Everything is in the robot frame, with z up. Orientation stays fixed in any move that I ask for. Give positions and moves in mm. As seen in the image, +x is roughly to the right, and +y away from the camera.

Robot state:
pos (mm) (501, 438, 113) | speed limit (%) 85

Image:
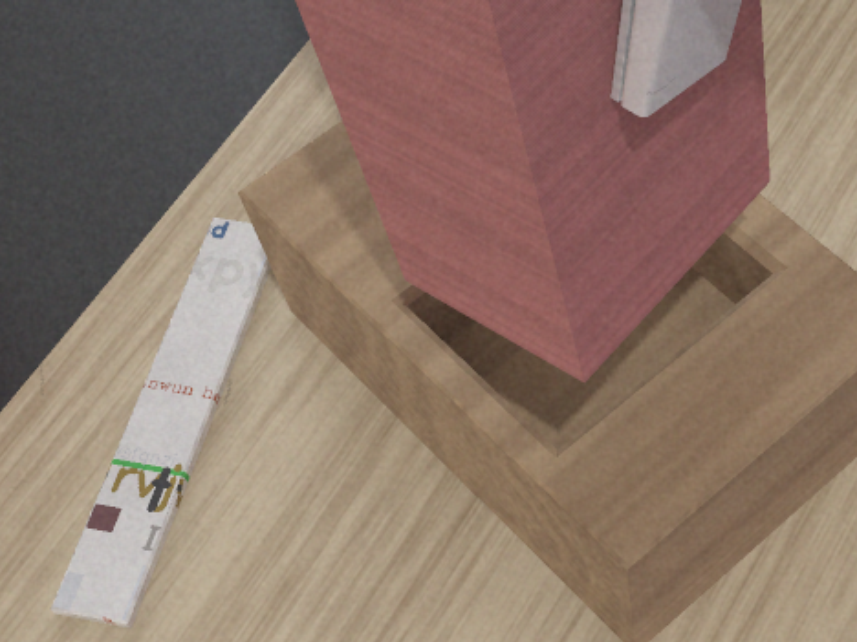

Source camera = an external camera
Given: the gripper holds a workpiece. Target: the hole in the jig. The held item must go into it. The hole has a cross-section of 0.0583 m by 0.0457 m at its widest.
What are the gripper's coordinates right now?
(501, 438, 113)
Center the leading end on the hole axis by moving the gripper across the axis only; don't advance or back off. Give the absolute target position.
(500, 439, 113)
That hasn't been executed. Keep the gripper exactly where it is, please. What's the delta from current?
(0, 0, 0)
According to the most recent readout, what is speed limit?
85%
